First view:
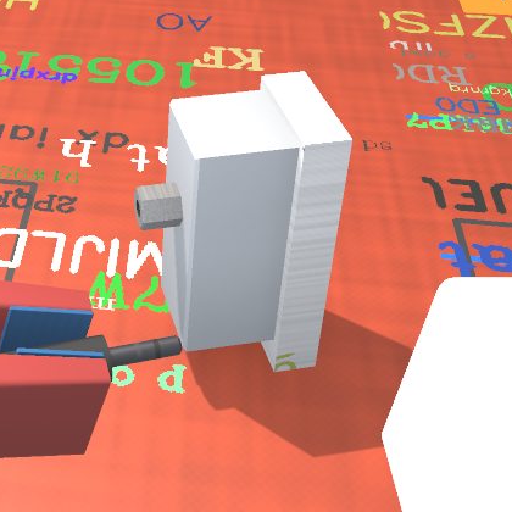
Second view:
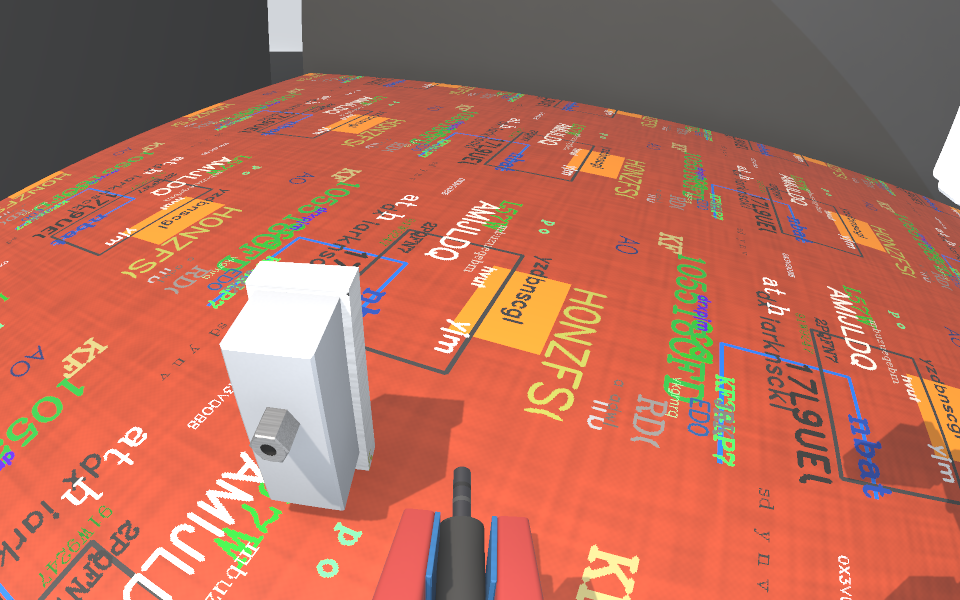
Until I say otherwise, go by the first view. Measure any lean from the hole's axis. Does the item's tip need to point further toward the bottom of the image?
Yes
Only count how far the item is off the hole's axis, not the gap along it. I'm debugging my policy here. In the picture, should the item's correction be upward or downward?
Upward
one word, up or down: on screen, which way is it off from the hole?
down
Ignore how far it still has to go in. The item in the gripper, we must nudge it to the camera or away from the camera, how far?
Away from the camera, 33 mm.
